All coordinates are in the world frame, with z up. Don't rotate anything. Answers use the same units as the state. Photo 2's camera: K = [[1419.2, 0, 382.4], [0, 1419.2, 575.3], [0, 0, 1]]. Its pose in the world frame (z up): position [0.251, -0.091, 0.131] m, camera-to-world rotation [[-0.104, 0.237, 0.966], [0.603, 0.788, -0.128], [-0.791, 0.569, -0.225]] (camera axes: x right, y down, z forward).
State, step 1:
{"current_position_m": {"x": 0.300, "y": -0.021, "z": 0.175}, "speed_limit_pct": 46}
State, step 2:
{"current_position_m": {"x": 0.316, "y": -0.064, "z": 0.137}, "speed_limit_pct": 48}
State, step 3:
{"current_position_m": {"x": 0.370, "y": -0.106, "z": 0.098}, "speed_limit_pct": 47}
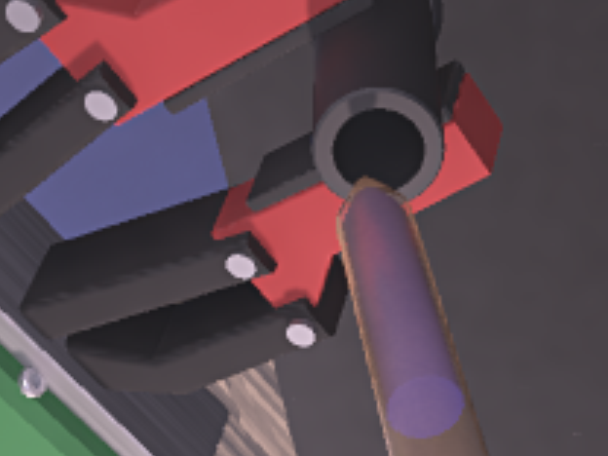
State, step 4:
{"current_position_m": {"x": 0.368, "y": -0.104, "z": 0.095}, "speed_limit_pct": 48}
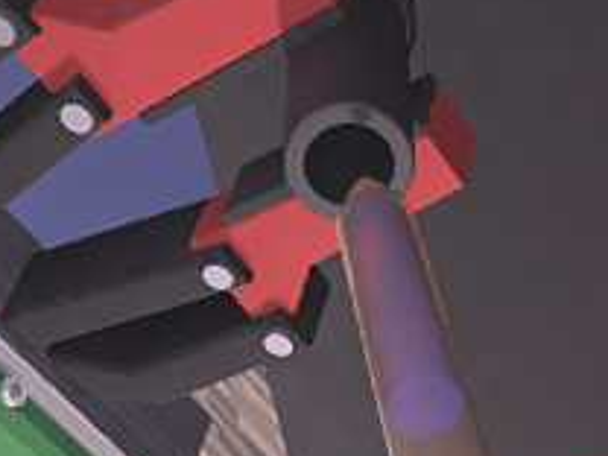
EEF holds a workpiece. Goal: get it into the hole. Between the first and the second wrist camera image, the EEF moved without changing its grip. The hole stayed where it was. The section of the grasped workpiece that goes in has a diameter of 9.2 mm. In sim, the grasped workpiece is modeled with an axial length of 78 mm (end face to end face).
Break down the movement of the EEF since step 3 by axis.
{"x": -0.002, "y": 0.002, "z": -0.003}
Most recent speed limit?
48%
